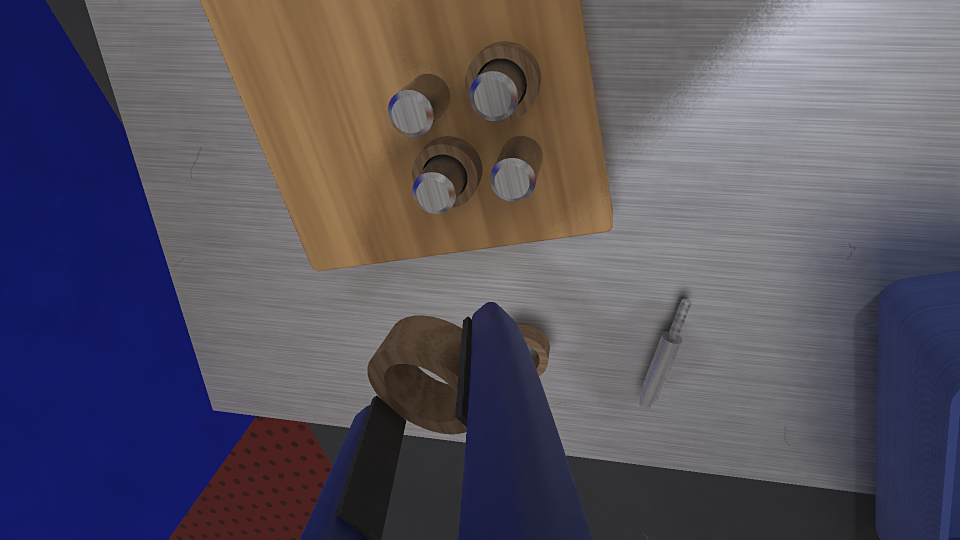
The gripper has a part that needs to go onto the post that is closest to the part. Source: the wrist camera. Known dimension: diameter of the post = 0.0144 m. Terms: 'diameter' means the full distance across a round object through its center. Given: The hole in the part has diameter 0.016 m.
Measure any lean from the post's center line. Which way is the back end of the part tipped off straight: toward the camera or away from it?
The back end is tipped away from the camera.

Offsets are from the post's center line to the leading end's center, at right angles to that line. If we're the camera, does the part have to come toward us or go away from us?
toward us

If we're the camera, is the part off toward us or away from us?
away from us

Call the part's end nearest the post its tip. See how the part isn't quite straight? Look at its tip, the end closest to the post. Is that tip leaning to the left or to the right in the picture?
Right

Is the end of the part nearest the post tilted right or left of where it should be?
right
